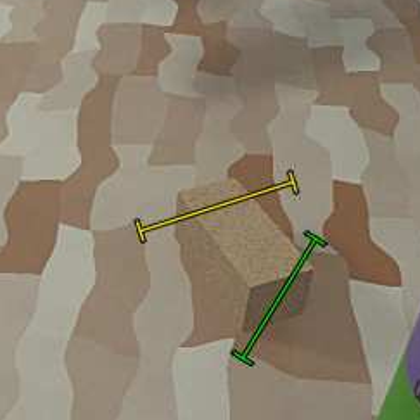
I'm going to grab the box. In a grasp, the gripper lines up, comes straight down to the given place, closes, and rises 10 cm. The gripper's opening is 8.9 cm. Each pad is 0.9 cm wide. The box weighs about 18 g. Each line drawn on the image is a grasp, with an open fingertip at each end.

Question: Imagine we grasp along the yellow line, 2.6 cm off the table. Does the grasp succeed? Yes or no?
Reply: Yes
